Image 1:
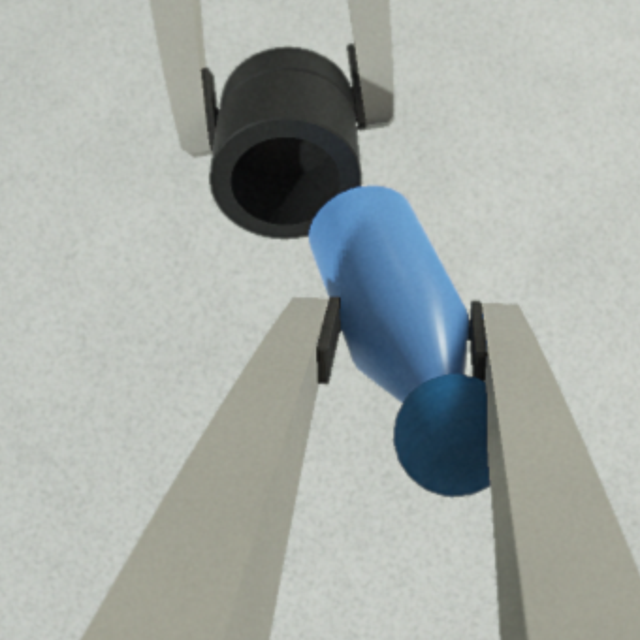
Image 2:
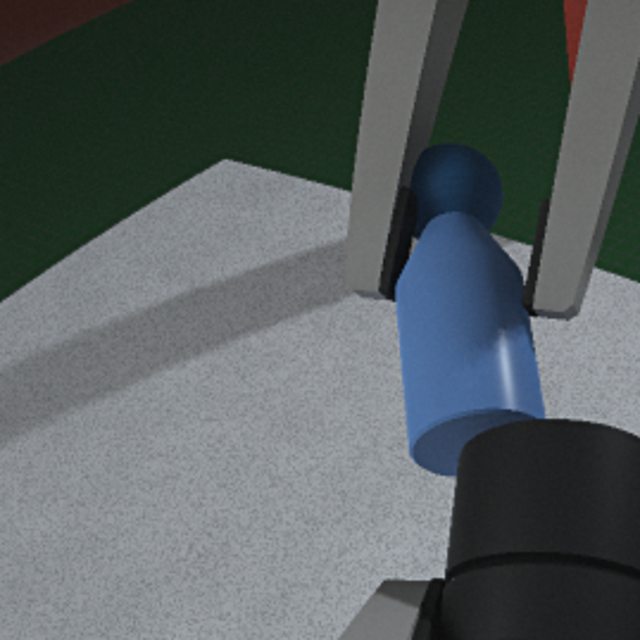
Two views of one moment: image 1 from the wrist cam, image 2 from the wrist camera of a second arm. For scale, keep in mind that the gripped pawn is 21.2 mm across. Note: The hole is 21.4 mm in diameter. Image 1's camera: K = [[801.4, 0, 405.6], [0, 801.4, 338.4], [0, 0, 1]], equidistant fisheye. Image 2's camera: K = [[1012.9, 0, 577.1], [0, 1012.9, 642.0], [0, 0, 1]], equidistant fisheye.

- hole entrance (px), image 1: (285, 182)
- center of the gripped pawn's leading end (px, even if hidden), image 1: (361, 228)
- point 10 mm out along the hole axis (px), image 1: (284, 215)
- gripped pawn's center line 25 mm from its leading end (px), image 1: (401, 317)
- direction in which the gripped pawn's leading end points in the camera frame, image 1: [-0.32, -0.71, 0.63]
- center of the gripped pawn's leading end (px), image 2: (479, 447)
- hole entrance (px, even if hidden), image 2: (566, 467)
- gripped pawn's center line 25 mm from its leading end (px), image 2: (462, 313)
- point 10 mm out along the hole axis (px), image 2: (570, 405)
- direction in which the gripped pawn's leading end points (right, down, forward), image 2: [0.15, 0.95, -0.28]
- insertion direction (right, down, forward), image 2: [-0.07, 0.96, -0.27]
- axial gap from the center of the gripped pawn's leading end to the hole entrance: 6.6 mm
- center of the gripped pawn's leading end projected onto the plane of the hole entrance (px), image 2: (474, 487)
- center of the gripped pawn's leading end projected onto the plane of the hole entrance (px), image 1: (359, 207)
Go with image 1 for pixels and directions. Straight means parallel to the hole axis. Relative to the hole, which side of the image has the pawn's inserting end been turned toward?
Left
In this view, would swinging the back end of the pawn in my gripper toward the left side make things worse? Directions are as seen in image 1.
No
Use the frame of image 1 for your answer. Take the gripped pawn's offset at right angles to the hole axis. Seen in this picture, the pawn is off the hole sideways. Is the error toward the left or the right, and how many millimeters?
Toward the right, 14.4 mm
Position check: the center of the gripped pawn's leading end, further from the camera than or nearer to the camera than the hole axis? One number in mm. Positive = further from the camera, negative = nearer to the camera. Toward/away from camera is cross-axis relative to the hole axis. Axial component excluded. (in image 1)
7.0
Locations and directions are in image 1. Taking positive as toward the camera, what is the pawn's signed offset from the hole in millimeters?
-7.0 mm
